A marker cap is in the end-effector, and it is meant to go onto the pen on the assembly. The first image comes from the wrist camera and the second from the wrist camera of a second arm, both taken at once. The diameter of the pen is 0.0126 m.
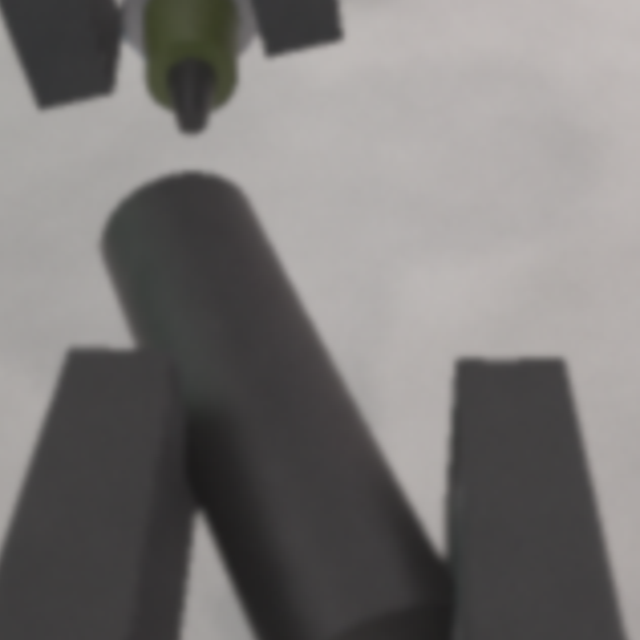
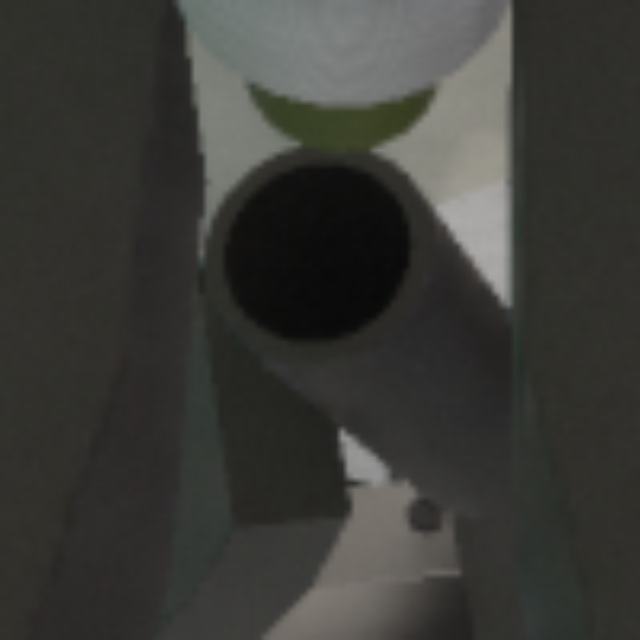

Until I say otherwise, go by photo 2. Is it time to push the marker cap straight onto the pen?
No. Tilt the marker cap's back end 16 degrees left and 3 degrees to the near side, pivoting on its leading end. Shift the marker cap 1.7 mm right and 0.8 mm to the far side. Then slide it straight on.
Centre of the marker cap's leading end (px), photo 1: (176, 232)
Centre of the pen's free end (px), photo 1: (192, 122)
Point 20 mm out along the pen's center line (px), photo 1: (194, 240)
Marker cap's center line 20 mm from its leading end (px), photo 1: (237, 367)
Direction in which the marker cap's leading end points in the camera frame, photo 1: [-0.40, -0.49, 0.78]
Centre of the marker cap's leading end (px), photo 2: (316, 251)
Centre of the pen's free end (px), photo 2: (342, 125)
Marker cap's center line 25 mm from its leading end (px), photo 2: (405, 347)
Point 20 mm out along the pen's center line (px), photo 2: (341, 244)
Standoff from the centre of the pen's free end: 19.3 mm
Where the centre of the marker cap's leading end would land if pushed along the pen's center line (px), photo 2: (314, 137)
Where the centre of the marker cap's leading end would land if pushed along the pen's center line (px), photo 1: (176, 119)
